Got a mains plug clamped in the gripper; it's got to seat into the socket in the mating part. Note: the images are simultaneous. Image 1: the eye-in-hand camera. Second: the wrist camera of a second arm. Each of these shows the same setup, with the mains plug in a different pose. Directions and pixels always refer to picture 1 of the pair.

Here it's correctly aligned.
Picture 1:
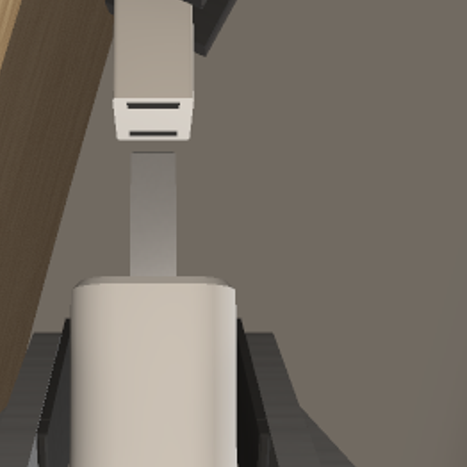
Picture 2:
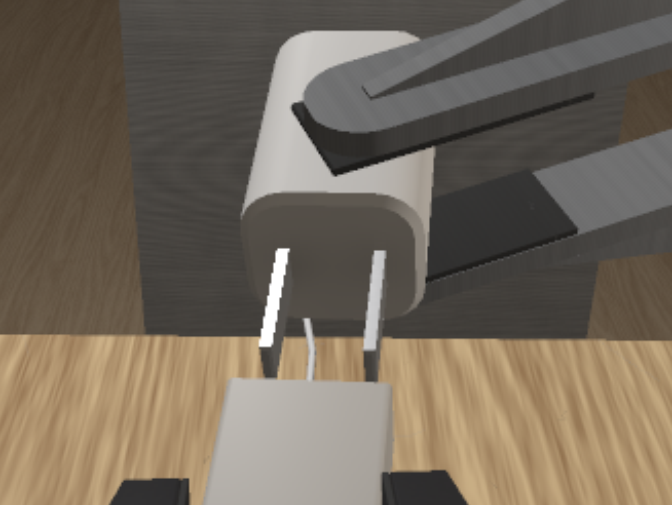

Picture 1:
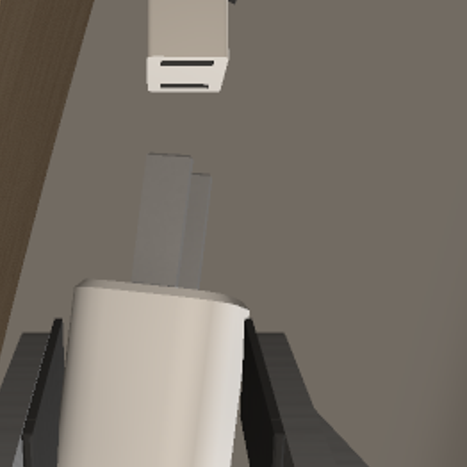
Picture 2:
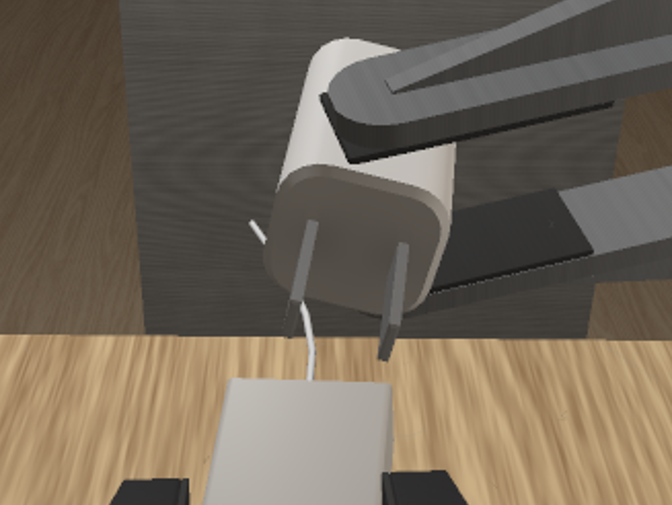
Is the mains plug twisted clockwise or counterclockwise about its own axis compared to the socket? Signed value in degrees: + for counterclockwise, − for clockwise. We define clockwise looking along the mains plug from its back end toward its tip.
15
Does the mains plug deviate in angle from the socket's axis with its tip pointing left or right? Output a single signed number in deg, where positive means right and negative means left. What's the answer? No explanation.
7
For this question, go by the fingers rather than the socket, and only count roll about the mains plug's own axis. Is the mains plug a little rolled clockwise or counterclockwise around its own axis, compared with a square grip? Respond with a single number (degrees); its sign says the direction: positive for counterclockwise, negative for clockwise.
15

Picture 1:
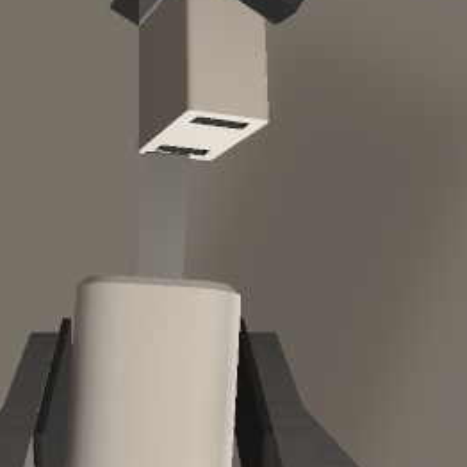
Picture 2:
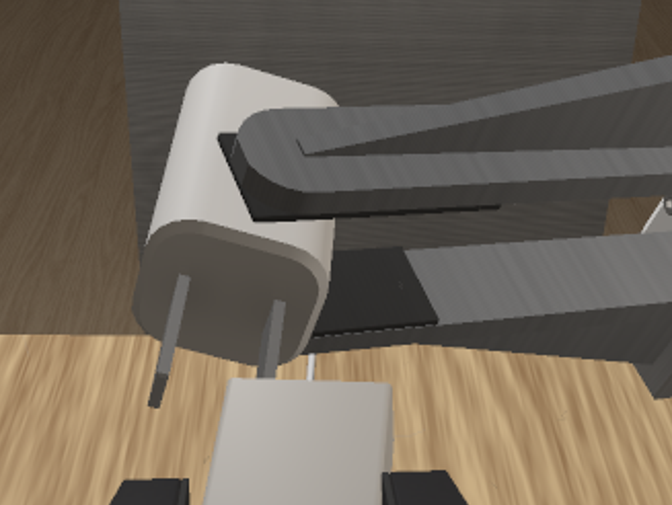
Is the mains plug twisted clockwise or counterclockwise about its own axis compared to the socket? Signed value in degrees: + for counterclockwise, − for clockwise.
20
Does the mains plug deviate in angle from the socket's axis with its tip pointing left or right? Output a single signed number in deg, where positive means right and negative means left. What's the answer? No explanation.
4
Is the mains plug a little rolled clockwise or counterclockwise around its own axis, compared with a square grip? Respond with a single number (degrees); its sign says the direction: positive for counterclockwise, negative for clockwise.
0
